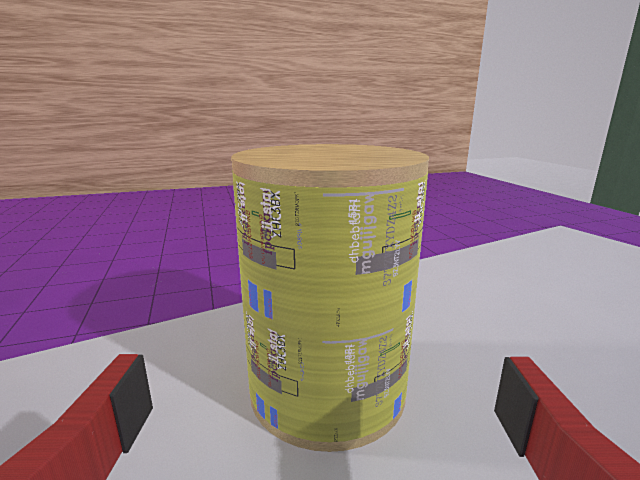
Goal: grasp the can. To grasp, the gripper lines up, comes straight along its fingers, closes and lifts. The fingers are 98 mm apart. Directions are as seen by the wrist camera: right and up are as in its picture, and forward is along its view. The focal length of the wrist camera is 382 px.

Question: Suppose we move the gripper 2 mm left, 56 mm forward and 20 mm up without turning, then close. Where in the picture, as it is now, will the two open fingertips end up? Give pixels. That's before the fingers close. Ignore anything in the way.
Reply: (202, 285) and (431, 286)

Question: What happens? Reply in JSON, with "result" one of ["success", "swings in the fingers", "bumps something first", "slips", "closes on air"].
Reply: {"result": "success"}

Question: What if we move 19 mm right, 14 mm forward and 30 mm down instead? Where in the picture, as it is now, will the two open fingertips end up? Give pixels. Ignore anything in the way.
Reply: (227, 460) and (536, 463)

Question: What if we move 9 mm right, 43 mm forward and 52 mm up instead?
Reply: (221, 210) and (471, 211)

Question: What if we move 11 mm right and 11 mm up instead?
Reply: (186, 344) and (537, 346)

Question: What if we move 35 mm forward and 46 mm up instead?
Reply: (190, 224) and (454, 224)
